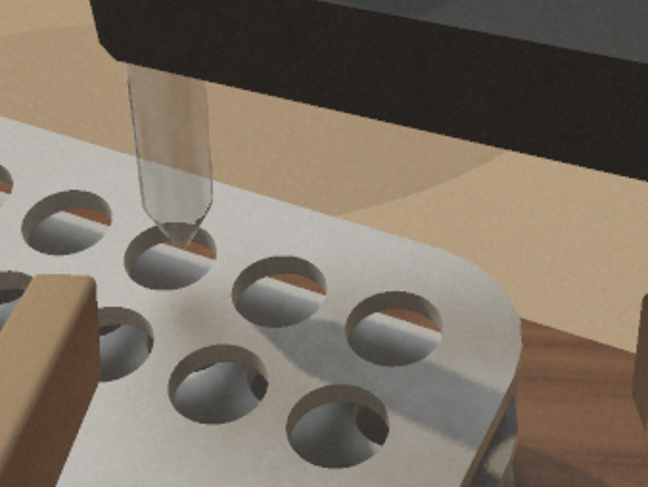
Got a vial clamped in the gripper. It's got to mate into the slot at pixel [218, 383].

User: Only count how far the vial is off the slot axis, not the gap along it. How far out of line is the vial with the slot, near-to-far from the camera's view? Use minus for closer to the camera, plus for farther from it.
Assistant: +15.5 mm

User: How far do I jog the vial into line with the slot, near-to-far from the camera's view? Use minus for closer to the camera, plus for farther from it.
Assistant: -15.5 mm

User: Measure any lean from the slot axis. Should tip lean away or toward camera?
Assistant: toward

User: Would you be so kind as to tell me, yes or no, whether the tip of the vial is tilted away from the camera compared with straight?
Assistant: Yes

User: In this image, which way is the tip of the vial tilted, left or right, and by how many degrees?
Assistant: Left, 5 degrees

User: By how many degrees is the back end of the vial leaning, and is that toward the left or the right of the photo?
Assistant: 5°, toward the right.
